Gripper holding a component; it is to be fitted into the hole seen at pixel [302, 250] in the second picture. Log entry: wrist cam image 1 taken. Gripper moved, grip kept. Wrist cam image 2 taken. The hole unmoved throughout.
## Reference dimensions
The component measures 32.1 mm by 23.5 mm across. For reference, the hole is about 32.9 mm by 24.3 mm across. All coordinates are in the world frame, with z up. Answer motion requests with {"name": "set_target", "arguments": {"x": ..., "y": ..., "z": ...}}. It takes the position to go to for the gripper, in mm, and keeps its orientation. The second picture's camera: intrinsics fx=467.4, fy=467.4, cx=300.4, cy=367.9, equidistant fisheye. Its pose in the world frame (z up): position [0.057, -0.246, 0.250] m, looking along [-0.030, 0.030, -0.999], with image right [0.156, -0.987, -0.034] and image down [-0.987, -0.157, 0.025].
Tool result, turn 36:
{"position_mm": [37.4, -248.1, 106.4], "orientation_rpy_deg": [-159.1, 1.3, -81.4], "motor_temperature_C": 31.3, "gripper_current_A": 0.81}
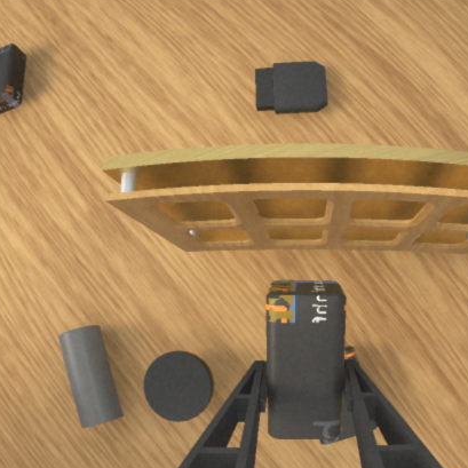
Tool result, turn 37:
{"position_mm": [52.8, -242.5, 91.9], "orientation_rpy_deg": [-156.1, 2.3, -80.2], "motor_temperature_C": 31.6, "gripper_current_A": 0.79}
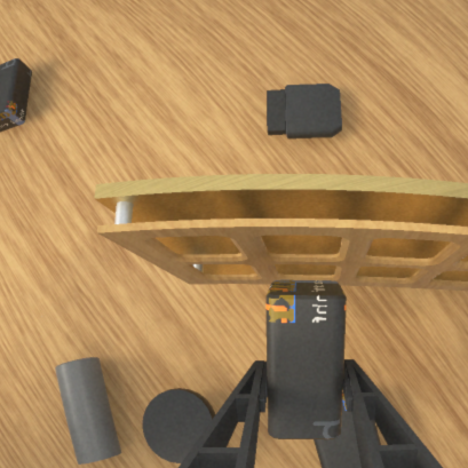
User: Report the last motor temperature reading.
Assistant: 31.6 C
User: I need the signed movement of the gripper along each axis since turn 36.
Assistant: [15.4, 5.6, -14.5]
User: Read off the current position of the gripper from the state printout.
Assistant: [52.8, -242.5, 91.9]
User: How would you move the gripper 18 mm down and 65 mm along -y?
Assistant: {"name": "set_target", "arguments": {"x": 52.8, "y": -307.5, "z": 73.9}}
